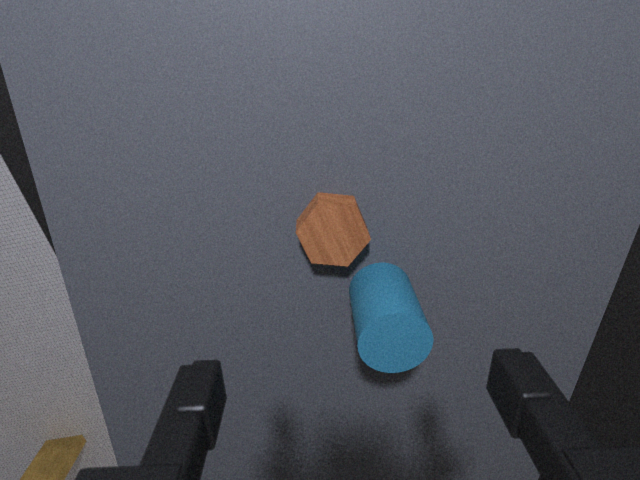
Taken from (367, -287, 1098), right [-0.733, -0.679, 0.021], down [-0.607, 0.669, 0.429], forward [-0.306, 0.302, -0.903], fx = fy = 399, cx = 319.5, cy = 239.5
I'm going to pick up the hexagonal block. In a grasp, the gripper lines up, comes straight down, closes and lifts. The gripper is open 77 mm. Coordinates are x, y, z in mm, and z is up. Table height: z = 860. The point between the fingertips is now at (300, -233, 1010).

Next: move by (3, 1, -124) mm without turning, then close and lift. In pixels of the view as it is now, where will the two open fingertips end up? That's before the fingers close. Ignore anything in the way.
(261, 215) and (396, 211)

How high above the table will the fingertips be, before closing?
27 mm

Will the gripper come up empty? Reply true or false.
true

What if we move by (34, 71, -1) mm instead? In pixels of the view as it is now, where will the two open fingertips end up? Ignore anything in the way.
(2, 449) and (244, 440)

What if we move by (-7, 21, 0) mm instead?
(201, 429) and (448, 420)
